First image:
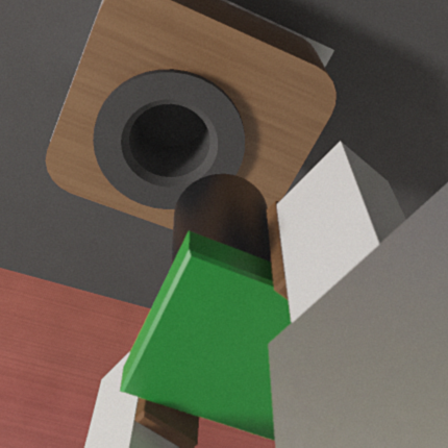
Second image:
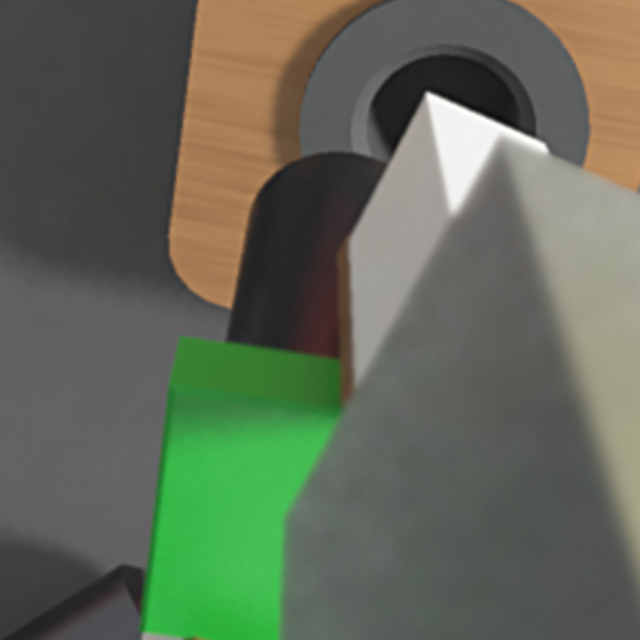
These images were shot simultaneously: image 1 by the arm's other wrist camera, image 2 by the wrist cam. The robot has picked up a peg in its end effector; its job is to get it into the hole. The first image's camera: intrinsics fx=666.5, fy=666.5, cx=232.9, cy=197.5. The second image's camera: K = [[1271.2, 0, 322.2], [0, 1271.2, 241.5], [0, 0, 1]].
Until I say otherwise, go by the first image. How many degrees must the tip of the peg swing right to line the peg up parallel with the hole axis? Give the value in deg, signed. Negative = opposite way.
0
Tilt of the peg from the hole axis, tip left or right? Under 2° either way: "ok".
ok
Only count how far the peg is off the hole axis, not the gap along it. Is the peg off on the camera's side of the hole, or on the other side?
the other side
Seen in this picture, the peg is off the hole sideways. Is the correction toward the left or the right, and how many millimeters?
Toward the left, 11.0 mm
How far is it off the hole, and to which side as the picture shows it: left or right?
11.0 mm to the right
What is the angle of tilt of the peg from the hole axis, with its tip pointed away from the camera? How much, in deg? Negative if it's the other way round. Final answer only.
6
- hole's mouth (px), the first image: (169, 144)
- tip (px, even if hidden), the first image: (220, 213)
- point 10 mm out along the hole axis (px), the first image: (168, 164)
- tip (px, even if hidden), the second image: (339, 223)
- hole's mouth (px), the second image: (443, 133)
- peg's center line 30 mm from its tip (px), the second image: (328, 400)
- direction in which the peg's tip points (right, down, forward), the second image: [0.04, -0.52, 0.85]
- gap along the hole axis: 27.4 mm
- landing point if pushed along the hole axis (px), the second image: (352, 133)
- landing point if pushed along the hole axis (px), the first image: (215, 154)
